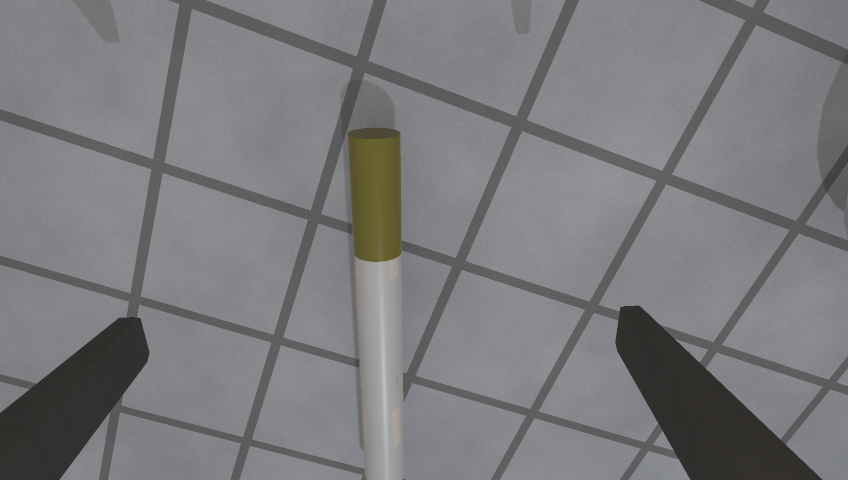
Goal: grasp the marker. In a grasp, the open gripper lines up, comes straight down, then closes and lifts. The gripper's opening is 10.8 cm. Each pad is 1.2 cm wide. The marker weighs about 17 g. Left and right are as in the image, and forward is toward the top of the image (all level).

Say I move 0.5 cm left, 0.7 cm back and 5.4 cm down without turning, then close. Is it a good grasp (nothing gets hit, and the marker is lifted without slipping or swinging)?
No
